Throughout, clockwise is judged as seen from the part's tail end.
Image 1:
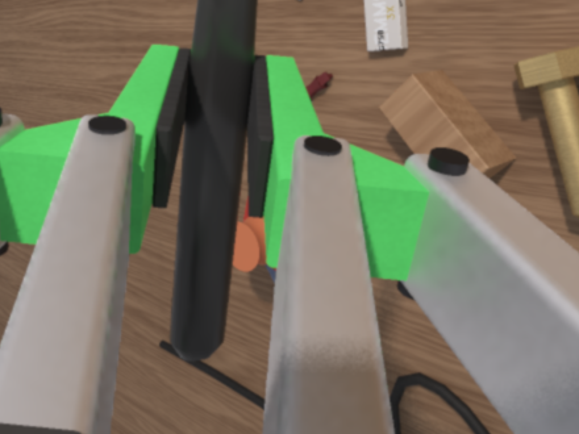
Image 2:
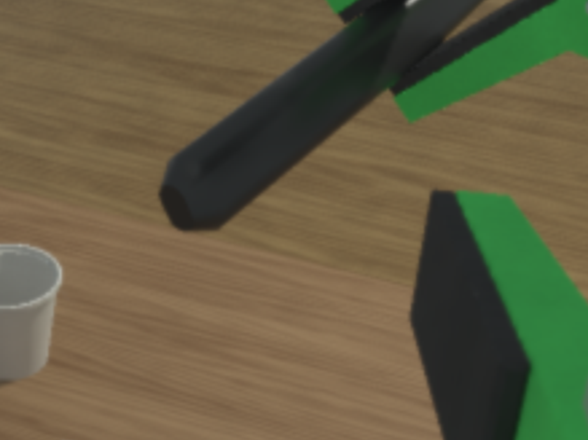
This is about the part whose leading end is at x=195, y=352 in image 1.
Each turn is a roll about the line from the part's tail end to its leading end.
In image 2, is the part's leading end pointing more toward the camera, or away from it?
toward
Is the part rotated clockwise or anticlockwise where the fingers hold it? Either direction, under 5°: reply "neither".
anticlockwise
